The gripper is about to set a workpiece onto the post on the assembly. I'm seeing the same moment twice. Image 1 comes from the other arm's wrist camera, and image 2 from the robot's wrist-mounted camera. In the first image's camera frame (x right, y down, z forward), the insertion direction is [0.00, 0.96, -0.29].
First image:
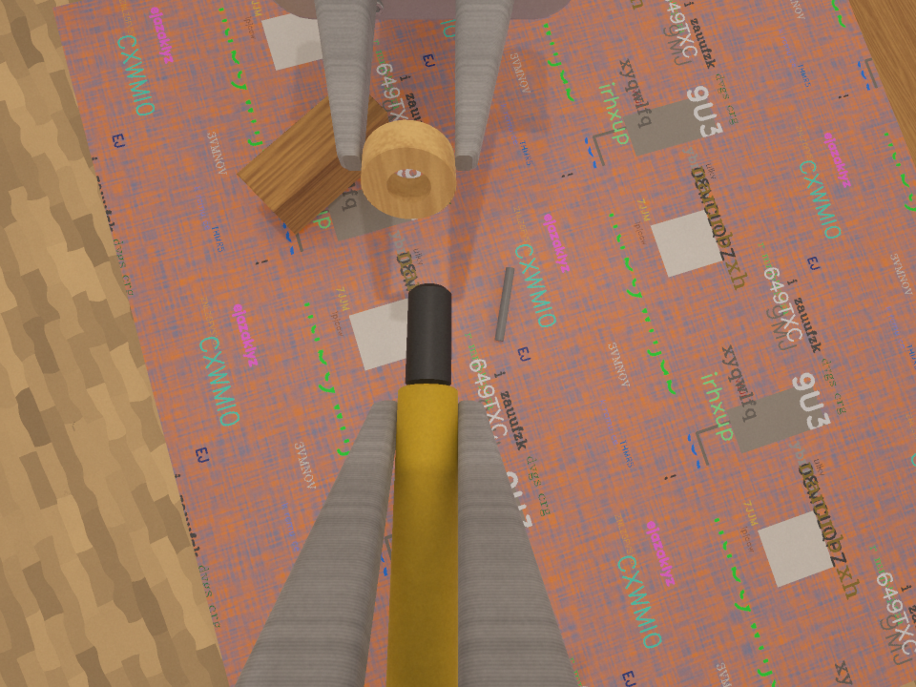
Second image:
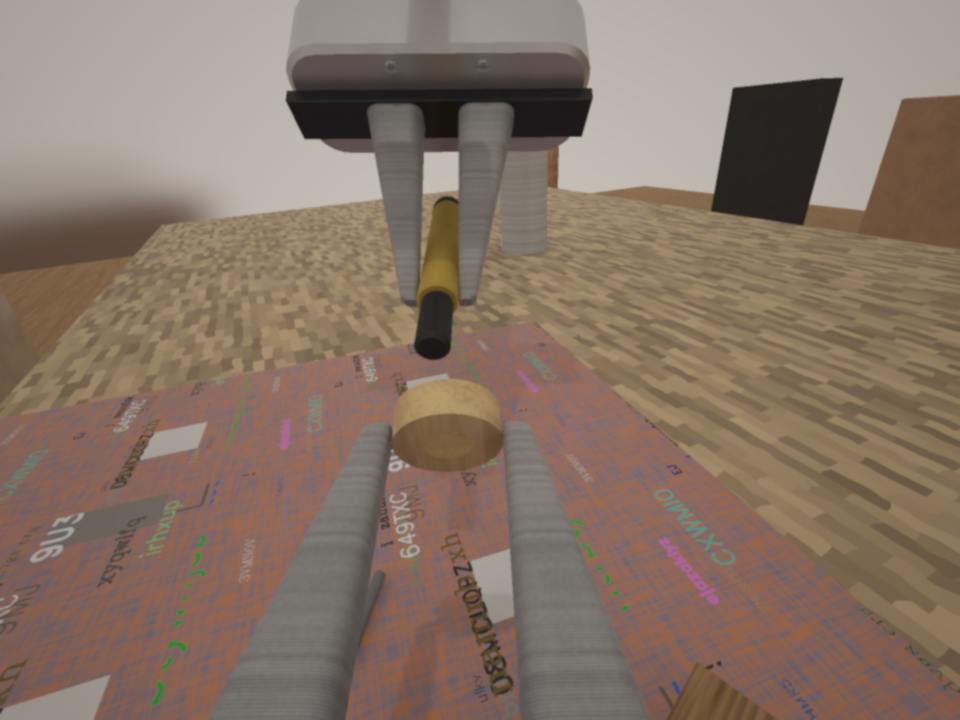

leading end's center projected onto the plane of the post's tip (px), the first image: [405, 285]
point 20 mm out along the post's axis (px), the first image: [431, 222]
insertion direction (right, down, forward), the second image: [-0.01, -0.63, 0.77]
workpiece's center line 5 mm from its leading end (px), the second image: [447, 428]
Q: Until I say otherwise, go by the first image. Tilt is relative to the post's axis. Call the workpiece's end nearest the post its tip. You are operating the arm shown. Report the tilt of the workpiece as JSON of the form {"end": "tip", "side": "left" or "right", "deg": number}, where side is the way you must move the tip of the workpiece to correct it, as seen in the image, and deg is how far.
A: {"end": "tip", "side": "left", "deg": 2}
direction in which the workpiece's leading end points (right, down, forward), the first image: [0.05, 0.90, -0.43]
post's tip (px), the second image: [432, 348]
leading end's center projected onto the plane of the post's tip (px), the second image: [451, 340]
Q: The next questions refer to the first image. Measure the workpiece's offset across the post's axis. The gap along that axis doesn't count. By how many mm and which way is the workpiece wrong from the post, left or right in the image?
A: 6.4 mm left
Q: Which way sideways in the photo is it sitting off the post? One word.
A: left
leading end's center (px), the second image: [447, 411]
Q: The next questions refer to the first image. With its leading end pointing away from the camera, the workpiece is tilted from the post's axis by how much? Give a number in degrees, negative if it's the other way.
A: -9
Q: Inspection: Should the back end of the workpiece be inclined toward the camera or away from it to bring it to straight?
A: The back end should be inclined 9° toward the camera.
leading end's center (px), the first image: [409, 186]
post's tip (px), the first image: [430, 290]
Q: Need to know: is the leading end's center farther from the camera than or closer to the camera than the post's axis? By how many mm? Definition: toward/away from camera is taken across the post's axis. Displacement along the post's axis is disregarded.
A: closer, 2.4 mm
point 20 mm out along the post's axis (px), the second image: [426, 394]
